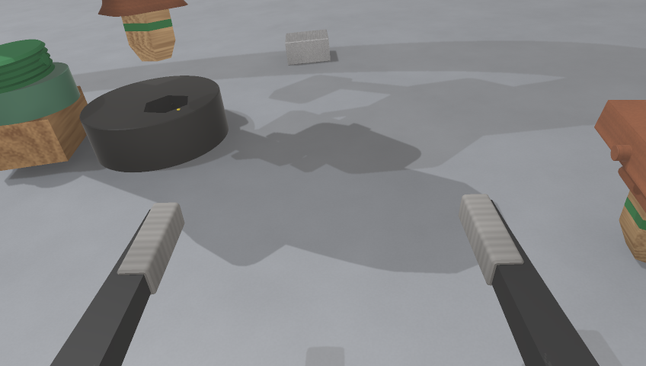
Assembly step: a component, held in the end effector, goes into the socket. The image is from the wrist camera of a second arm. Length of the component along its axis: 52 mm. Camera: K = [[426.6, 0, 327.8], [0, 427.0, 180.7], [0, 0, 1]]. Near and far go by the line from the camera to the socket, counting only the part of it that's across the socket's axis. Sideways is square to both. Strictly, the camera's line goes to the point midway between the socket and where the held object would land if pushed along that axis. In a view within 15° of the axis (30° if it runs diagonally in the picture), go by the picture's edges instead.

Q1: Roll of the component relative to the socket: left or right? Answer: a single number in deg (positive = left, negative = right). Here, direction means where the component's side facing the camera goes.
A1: -7

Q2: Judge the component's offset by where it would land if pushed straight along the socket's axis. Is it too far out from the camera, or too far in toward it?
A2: Too far in toward the camera, 5.1 mm.
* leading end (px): [156, 57]

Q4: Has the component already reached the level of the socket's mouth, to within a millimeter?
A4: no

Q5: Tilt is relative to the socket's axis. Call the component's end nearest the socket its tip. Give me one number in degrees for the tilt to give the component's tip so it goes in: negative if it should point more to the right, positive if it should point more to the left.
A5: -3°

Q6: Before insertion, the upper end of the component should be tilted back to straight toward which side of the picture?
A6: Left
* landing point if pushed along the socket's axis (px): [171, 105]

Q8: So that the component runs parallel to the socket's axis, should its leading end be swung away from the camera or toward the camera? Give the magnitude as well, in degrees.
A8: away, 1°
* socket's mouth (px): [166, 103]
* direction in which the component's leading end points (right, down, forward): [0.04, 0.86, 0.51]
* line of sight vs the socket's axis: 70°
